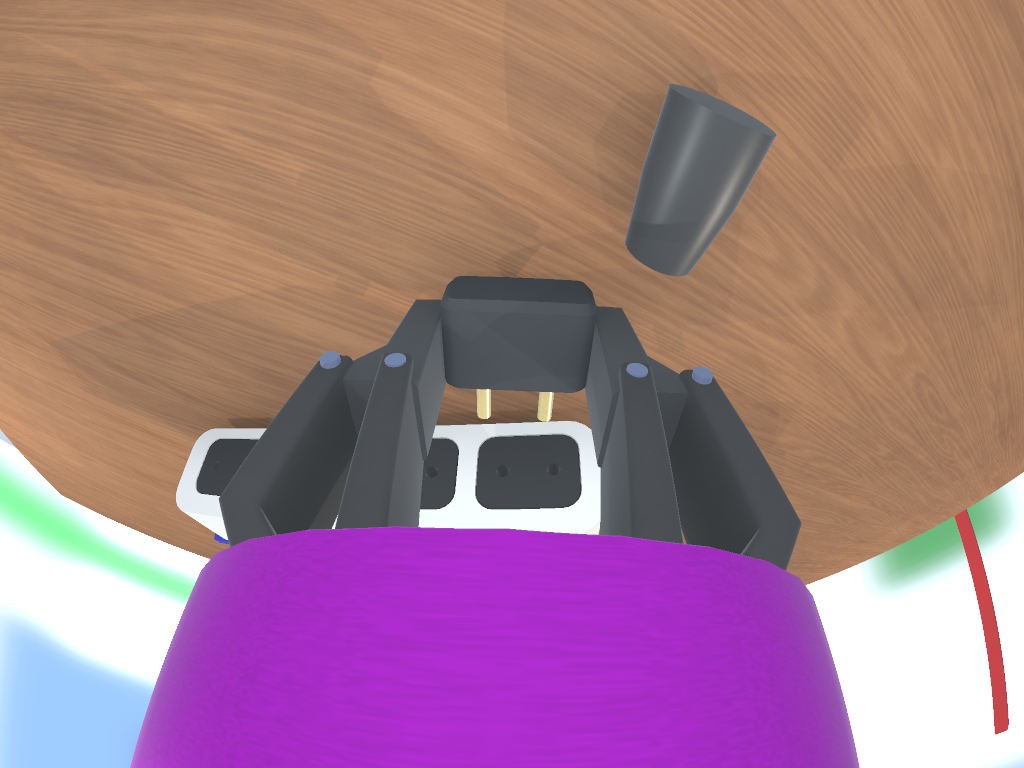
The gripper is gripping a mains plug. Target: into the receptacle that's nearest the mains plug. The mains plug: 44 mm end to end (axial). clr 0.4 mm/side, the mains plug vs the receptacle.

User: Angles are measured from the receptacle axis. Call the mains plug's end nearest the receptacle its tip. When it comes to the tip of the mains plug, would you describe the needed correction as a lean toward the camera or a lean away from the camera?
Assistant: Away

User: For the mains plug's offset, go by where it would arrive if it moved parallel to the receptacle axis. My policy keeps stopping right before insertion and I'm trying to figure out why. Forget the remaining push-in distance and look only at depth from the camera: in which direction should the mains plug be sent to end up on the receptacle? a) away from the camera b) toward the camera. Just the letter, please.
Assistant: b

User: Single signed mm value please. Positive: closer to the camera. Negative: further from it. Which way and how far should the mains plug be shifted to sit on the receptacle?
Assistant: 3

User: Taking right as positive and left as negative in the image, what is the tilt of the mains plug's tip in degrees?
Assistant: -9°

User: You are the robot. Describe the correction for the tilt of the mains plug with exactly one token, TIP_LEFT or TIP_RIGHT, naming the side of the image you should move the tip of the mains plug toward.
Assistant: TIP_RIGHT

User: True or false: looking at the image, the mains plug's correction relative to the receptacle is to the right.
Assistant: True

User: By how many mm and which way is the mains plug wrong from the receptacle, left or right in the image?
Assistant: 2 mm left
